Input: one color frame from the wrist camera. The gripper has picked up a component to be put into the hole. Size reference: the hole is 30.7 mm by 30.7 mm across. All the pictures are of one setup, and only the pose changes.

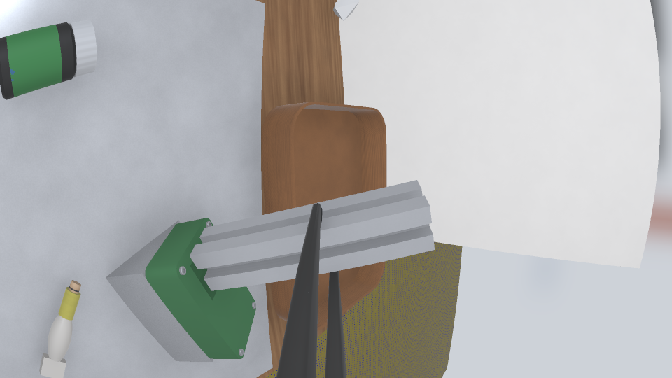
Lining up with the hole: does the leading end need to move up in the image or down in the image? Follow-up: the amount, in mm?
down, 6 mm

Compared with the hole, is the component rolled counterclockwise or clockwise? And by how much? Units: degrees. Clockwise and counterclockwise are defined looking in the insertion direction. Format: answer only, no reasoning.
0 deg

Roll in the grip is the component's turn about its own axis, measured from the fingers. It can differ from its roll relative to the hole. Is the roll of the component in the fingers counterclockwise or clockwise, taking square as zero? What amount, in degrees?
0 deg
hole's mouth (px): [209, 268]
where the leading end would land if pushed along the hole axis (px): [206, 259]
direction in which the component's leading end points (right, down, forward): [-0.97, 0.22, 0.12]
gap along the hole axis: 1 mm

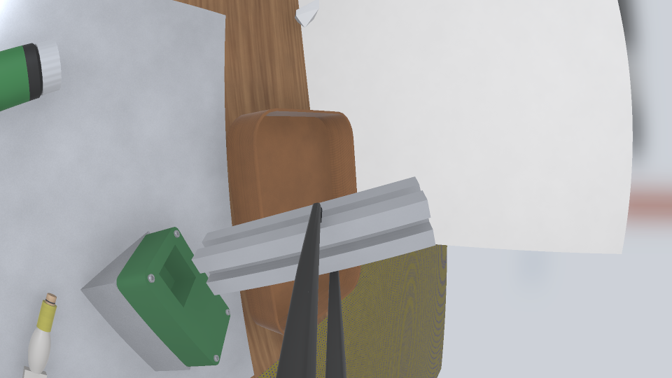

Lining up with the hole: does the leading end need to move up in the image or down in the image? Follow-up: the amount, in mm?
down, 4 mm

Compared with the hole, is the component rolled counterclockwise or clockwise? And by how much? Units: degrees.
clockwise, 3 deg

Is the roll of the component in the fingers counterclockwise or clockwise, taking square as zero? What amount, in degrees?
clockwise, 3 deg
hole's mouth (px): [178, 275]
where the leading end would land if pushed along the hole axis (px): [182, 269]
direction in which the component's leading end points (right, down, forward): [-0.95, 0.27, 0.14]
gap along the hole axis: 23 mm
